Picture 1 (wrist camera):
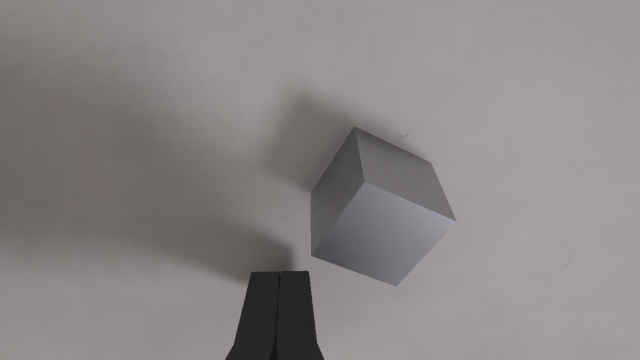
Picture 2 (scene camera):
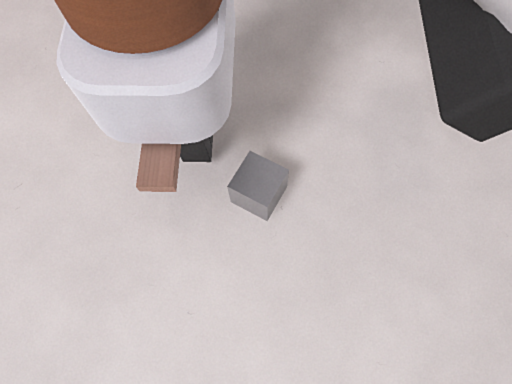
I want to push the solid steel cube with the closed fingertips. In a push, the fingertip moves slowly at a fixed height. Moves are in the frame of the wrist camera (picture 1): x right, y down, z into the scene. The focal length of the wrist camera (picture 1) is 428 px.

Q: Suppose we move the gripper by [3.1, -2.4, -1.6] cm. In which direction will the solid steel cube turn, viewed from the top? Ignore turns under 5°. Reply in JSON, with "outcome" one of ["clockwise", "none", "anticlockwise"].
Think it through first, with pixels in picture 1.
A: The push goes from [281, 290] to [386, 219].
In picture 1, it goes mostly right.
The center of mass is at [375, 206]. Projected to the push's height, it's at [372, 194].
The push's line passes below the center of mass.
Pushing right, below the center of mass, turns it counterclockwise.
Answer: {"outcome": "anticlockwise"}

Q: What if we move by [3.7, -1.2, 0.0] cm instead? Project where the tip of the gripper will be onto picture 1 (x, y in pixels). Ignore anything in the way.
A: [396, 253]

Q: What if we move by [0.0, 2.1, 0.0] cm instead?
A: [281, 355]

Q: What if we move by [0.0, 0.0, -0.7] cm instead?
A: [279, 296]
